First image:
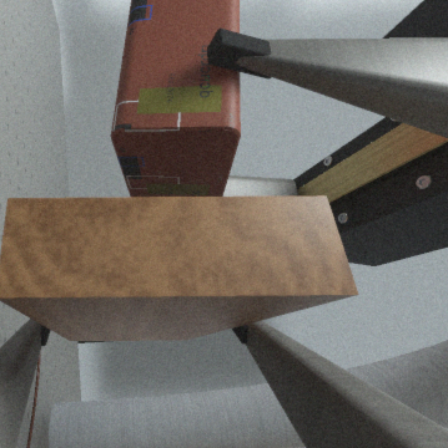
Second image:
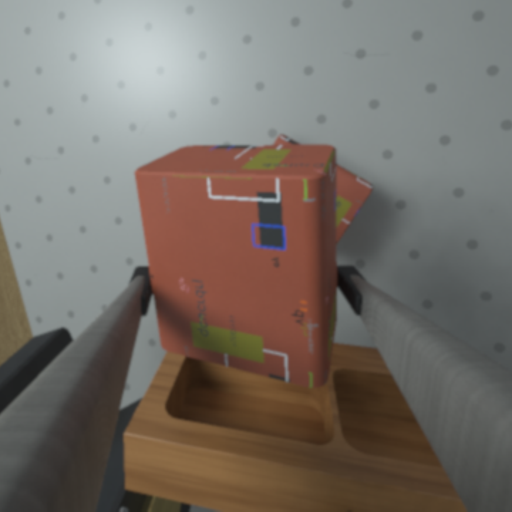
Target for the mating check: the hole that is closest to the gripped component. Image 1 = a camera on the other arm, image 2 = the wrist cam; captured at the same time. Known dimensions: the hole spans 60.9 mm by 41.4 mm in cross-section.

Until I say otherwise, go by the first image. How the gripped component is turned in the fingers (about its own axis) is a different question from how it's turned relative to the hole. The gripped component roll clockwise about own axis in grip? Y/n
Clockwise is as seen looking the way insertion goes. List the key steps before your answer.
Across its leading end, its midline runs from (124, 176) to (226, 177)
Square in the fingers, that would run from (125, 166) to (219, 187)
So it's rolled about 24° clockwise
Answer: Yes

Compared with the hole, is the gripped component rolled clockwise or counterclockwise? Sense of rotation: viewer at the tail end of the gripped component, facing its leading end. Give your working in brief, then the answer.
Across its leading end, its midline runs from (124, 176) to (226, 177)
Matched to the hole, that would run from (124, 171) to (224, 182)
So it's rolled about 12° clockwise
Answer: Clockwise

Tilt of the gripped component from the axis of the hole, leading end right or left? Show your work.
Leading end at (173, 176)
50 mm back along its center line: (181, 71)
If it were straight, that would be at (162, 77)
The difference has a component of 18.6 px right
At about 2.42 px/mm, that's 18.6 / 2.42 = 7.7 mm
Its tail end leans asin(7.7 / 50) = 9° that way, so its leading end points left
Answer: Left

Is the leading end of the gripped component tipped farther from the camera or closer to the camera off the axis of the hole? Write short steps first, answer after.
Leading end at (173, 176)
50 mm back along its center line: (181, 71)
If it were straight, that would be at (162, 77)
The difference has a component of 4.3 px closer to the camera
At about 1.87 px/mm, that's 4.3 / 1.87 = 2.3 mm
Its tail end leans asin(2.3 / 50) = 3° that way, so its leading end points farther from the camera
Answer: Farther

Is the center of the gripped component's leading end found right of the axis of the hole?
Yes

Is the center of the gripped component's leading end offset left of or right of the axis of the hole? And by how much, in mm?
7.1 mm right
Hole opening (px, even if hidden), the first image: (159, 252)
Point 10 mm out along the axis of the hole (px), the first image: (157, 224)
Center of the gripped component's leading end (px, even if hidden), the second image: (250, 330)
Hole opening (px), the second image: (250, 388)
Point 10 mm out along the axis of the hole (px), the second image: (250, 365)
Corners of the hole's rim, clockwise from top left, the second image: (189, 346), (324, 365), (337, 448), (159, 415)
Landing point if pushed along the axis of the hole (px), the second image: (248, 402)
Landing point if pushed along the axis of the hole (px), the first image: (181, 252)

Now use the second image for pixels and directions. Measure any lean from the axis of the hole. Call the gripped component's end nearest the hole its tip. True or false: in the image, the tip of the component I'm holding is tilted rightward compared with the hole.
True

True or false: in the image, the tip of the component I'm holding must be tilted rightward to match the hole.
False

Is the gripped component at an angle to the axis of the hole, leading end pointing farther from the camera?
Yes

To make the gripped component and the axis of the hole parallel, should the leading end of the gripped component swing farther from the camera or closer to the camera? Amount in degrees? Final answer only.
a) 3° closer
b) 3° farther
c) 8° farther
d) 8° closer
d
